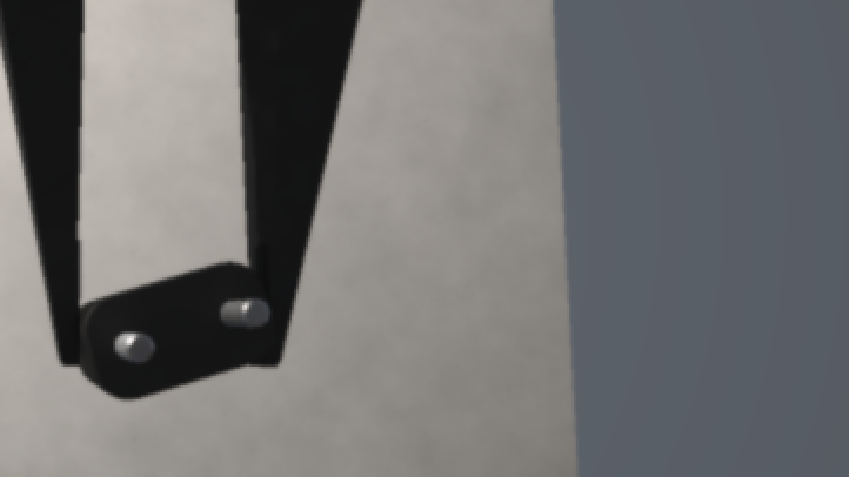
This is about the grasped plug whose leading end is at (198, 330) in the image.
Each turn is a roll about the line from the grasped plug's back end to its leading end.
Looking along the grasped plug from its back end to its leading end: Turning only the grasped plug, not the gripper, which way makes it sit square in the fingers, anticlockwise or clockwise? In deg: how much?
17 degrees anticlockwise
